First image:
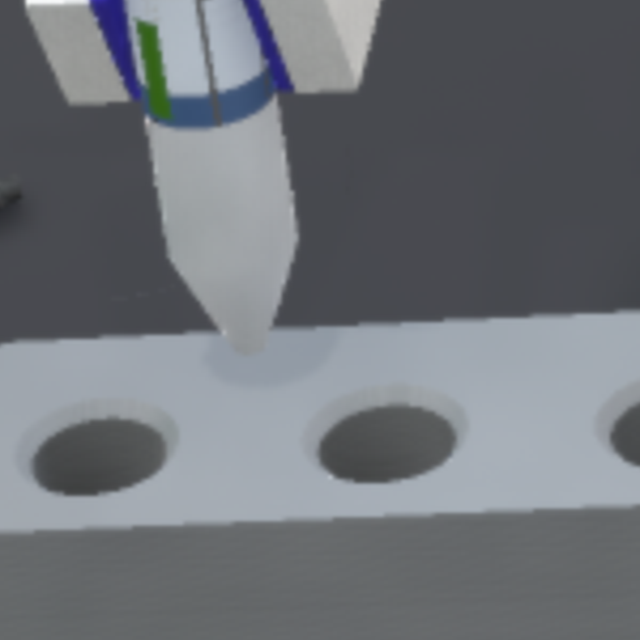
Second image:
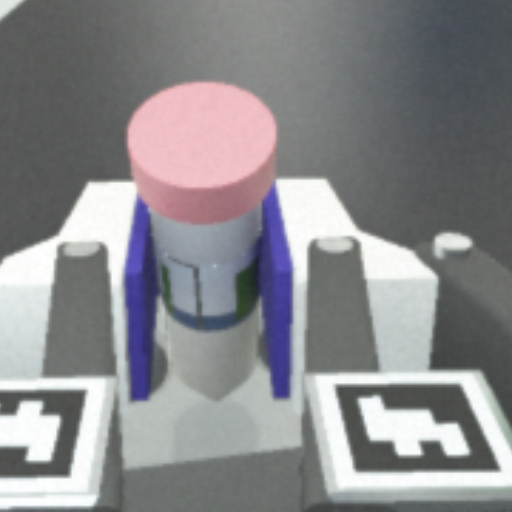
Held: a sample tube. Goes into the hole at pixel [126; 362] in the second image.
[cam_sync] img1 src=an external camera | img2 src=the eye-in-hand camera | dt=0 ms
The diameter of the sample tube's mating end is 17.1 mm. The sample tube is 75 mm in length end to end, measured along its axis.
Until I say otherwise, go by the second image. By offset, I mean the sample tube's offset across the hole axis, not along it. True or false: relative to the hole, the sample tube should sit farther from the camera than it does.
True
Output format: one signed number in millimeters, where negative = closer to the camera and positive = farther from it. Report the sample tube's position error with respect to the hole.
-14.8
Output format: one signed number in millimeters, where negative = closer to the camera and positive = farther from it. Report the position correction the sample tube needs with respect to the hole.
14.8
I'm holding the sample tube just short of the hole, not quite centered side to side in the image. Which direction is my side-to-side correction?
Leftward.
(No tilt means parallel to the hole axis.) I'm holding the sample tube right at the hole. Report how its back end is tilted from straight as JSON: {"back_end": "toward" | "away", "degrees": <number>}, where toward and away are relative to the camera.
{"back_end": "toward", "degrees": 4.7}
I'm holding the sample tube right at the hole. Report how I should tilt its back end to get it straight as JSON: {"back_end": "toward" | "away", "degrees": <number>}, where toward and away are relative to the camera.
{"back_end": "away", "degrees": 4.7}
